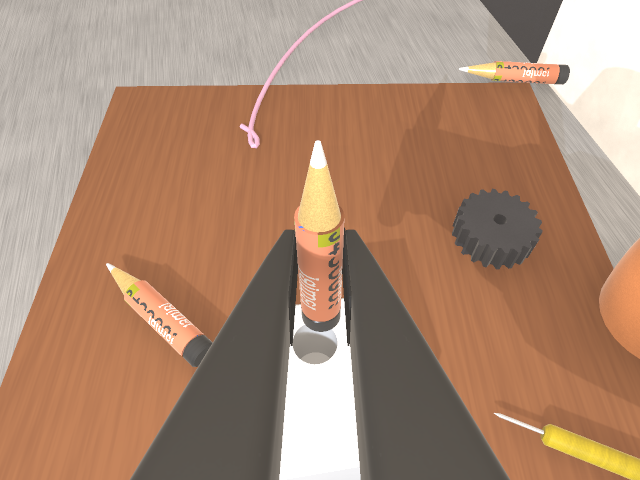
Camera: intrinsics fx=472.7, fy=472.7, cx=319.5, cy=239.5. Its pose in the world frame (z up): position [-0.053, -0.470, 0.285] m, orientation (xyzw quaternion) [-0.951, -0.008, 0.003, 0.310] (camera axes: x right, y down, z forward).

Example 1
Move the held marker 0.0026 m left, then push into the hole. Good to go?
Not yet. Tilt the held marker's tail end 4° towards the camera, pivoting on its lower end. Then make that move, and slide it straight in.

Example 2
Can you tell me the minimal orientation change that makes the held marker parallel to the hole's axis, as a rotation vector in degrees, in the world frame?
[4, 1, 0]

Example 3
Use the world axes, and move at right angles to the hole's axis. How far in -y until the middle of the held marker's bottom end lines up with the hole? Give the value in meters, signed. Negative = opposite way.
+0.0002

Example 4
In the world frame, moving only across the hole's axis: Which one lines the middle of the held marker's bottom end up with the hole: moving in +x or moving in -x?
-x

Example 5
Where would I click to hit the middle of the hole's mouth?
(315, 342)

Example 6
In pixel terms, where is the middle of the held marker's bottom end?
(321, 316)

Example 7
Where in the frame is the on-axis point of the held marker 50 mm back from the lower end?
(319, 232)

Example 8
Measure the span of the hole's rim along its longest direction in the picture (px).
45 px

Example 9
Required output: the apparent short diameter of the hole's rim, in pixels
42 px

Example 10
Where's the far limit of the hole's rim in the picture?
(314, 322)

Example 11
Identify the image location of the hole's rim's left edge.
(292, 342)

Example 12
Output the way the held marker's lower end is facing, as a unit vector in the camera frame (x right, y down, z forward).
[0.01, 0.65, 0.76]

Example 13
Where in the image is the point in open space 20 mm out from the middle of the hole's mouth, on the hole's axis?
(314, 322)

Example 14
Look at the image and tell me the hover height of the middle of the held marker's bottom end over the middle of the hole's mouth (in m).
0.0252 m

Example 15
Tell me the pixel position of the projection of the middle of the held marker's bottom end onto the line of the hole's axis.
(314, 316)

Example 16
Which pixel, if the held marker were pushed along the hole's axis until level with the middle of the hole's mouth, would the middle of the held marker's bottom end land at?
(321, 342)
